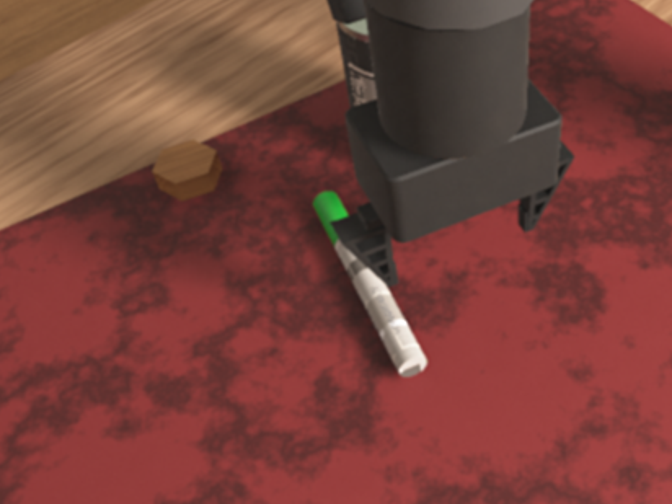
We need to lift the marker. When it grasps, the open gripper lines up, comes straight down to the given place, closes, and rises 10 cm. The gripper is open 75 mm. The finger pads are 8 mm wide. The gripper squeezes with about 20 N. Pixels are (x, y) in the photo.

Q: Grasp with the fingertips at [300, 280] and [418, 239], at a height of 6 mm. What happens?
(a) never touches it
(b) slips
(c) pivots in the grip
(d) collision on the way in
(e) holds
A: e
